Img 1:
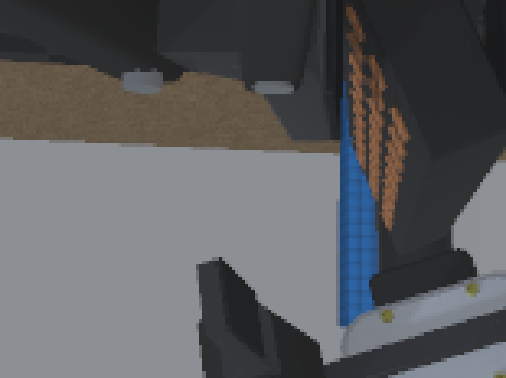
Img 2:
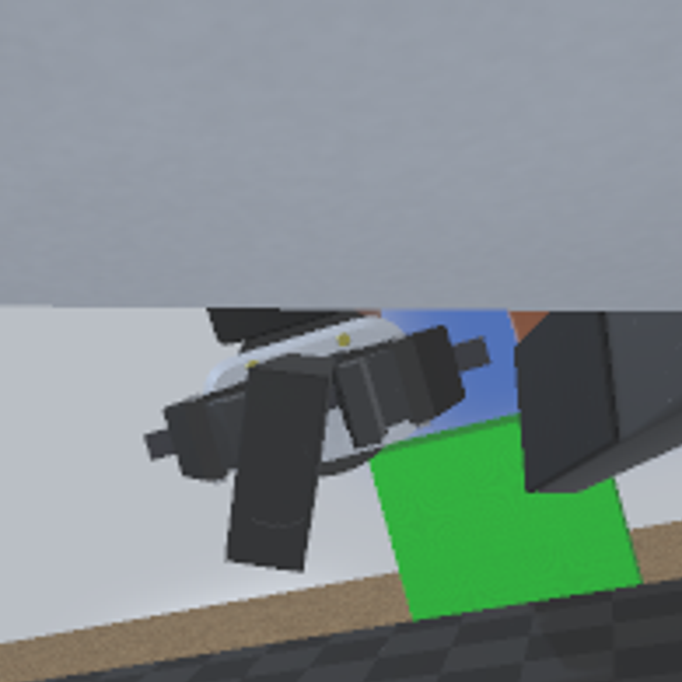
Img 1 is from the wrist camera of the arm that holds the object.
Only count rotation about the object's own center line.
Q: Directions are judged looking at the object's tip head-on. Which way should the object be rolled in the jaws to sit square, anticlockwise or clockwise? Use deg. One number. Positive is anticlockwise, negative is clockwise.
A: +24
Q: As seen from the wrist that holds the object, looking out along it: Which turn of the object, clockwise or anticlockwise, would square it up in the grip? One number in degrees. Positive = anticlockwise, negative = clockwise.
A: -24
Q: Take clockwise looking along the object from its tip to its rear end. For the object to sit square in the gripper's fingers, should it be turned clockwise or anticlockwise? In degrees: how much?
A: 24° anticlockwise
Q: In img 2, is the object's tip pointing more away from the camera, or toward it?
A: toward
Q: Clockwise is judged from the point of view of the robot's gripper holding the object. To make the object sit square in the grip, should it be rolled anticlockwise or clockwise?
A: clockwise
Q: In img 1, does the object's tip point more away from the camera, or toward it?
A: away
